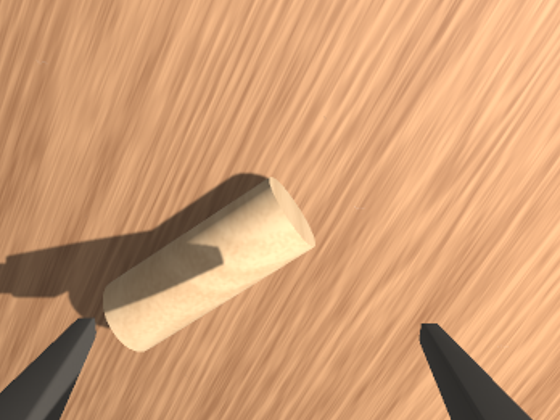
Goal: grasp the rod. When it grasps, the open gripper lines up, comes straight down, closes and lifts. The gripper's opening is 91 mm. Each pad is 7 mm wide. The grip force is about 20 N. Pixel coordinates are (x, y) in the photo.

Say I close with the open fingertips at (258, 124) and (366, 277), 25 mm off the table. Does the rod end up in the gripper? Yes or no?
No
